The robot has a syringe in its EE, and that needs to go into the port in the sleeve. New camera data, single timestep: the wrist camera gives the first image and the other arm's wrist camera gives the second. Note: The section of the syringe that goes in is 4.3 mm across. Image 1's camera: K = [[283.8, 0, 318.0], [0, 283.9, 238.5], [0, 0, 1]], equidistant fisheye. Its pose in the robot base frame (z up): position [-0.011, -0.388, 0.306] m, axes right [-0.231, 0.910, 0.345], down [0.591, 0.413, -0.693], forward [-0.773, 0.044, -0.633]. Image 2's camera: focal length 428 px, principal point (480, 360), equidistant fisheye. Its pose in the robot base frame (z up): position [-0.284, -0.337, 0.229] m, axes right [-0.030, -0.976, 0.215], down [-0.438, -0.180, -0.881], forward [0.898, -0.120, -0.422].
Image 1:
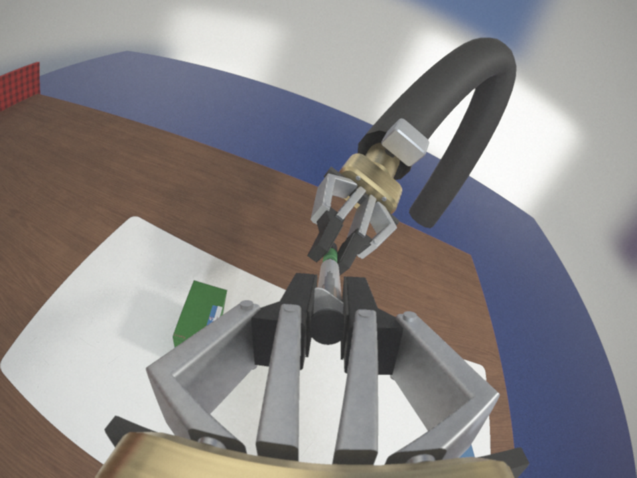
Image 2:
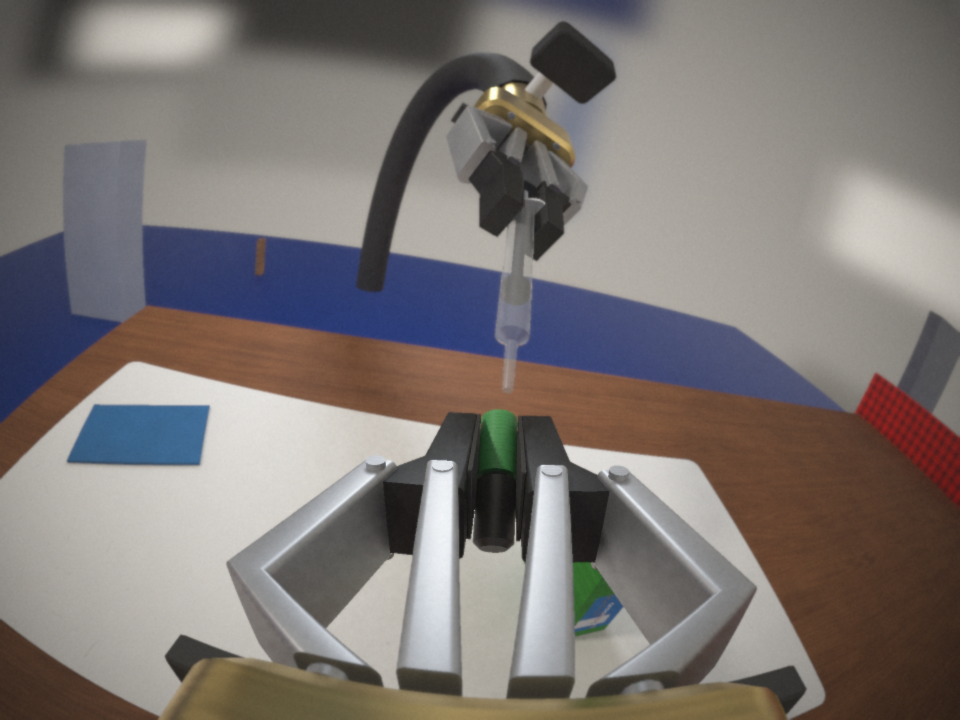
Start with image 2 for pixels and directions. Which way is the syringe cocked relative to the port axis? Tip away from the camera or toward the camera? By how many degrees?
Away, 6 degrees
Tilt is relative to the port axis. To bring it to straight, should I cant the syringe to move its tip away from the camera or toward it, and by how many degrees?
Tip toward the camera, 6°
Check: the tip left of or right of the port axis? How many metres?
Right, 0.0022 m
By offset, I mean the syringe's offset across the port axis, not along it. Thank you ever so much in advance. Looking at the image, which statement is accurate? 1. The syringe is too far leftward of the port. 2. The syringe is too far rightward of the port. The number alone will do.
2
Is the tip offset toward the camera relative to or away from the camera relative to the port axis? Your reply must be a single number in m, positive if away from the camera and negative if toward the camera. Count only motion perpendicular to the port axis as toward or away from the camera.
-0.0032
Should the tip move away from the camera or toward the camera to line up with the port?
Away
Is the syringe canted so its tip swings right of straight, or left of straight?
Left
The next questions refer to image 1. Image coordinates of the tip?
(329, 261)
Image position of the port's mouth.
(329, 262)
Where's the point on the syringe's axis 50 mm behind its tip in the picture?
(329, 279)
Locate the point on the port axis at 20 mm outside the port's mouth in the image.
(329, 271)
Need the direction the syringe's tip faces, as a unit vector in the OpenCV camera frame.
[0.05, -0.14, 0.99]
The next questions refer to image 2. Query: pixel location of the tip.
(507, 390)
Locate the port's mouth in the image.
(499, 418)
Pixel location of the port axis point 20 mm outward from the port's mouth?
(501, 369)
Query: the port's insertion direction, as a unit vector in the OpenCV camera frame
[-0.06, 0.76, -0.64]
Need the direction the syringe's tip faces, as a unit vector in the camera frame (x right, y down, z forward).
[-0.11, 0.82, -0.56]
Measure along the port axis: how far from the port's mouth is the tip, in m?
0.0087 m
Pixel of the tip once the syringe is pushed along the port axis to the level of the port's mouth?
(506, 413)
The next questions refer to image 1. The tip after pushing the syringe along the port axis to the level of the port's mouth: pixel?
(330, 257)
